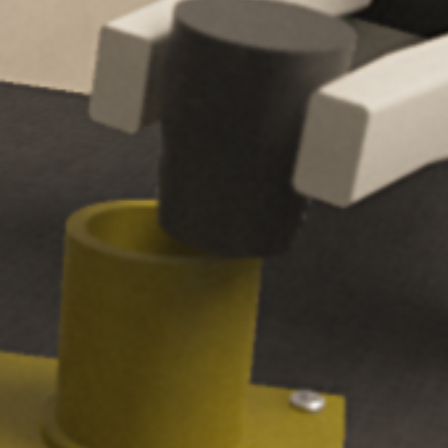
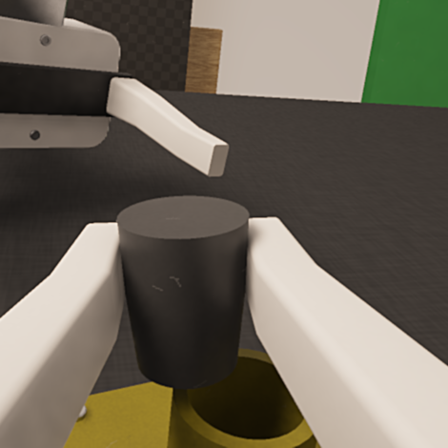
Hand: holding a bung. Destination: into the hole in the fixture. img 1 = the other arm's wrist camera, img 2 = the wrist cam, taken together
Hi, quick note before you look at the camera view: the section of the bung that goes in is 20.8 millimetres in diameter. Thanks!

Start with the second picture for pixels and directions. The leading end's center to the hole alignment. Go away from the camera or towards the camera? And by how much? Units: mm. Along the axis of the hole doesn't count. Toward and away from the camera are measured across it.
towards, 2.2 mm

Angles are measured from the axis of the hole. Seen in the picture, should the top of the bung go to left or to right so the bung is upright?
right

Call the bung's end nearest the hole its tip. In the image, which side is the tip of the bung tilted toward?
Right

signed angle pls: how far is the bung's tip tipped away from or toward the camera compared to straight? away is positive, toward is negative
-2°
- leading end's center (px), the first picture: [226, 226]
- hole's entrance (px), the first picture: [164, 229]
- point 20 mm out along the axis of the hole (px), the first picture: [177, 82]
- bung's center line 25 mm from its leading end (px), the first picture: [261, 36]
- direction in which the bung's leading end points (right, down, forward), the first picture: [-0.12, 0.90, 0.41]
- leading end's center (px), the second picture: [187, 357]
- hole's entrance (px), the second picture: [246, 393]
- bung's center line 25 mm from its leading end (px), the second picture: [183, 226]
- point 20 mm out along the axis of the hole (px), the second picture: [261, 293]
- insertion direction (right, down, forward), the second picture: [-0.10, 0.95, 0.30]
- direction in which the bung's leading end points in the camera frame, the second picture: [0.02, 0.97, 0.25]
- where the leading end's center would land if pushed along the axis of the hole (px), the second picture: [185, 376]
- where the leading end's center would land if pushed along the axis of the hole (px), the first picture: [223, 255]
